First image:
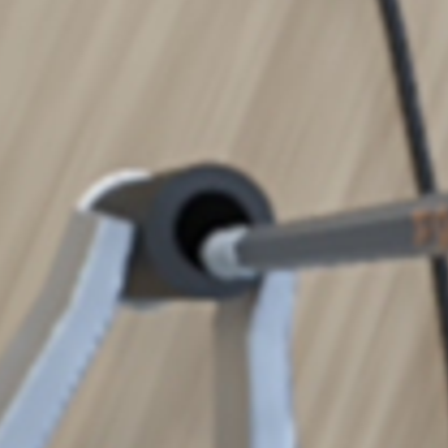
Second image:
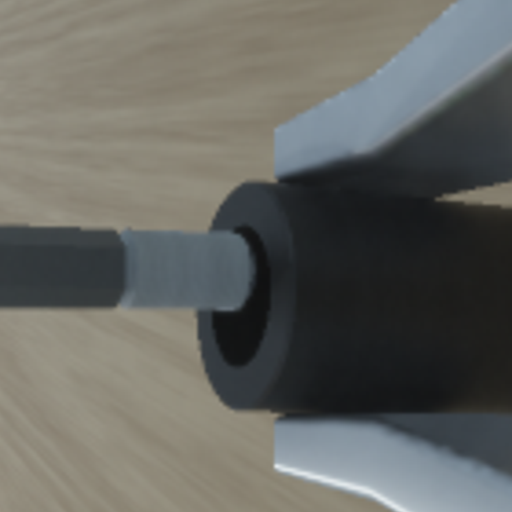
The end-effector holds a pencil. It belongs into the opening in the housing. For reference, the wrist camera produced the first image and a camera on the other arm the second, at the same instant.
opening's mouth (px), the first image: [214, 231]
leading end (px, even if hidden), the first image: [224, 255]
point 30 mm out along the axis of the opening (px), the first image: [284, 222]
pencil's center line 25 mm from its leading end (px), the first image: [278, 247]
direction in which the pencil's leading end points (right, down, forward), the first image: [-0.53, 0.01, 0.85]
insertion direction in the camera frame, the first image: [-0.56, 0.00, 0.83]
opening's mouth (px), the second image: [239, 297]
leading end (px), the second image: [243, 271]
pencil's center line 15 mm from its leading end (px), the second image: [104, 268]
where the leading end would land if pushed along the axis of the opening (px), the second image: [255, 272]
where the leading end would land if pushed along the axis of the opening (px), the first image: [221, 255]

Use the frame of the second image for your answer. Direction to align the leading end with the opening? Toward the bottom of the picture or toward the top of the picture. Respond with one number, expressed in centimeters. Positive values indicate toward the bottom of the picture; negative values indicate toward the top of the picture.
0.27

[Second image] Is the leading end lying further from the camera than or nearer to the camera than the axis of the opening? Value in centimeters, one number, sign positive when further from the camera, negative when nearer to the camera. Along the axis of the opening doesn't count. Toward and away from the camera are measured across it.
-0.36

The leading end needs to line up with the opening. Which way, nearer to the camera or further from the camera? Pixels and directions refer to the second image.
further

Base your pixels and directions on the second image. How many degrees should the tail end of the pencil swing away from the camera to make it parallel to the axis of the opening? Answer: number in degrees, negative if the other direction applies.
0

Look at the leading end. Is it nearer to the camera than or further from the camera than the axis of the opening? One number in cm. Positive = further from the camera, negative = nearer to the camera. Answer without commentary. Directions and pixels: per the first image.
0.09

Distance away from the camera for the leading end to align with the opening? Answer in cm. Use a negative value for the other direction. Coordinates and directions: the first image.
-0.09
